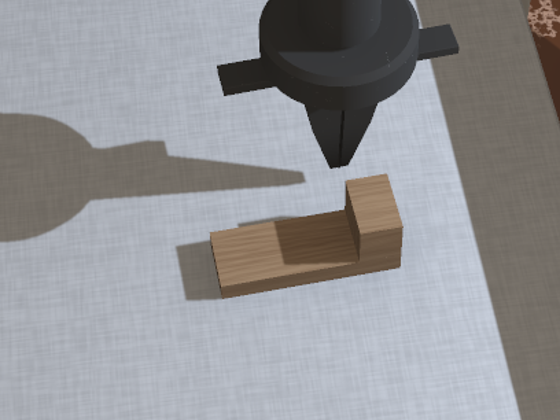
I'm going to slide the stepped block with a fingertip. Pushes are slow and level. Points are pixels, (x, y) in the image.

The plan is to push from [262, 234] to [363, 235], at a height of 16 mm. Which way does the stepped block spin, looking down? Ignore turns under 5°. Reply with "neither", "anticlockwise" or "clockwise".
neither
